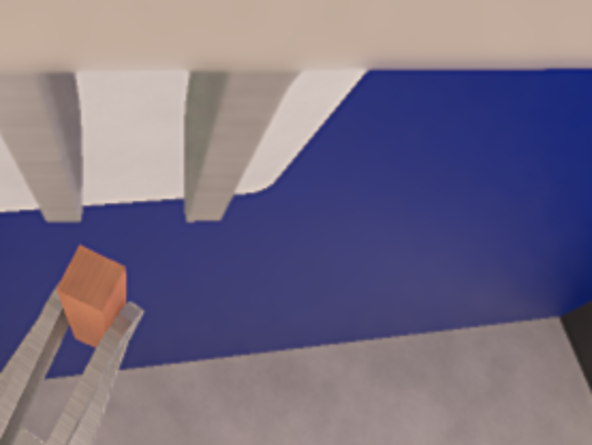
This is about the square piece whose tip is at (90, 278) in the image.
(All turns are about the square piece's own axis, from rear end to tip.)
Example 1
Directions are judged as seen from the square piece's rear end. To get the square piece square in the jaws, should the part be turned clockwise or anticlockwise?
anticlockwise
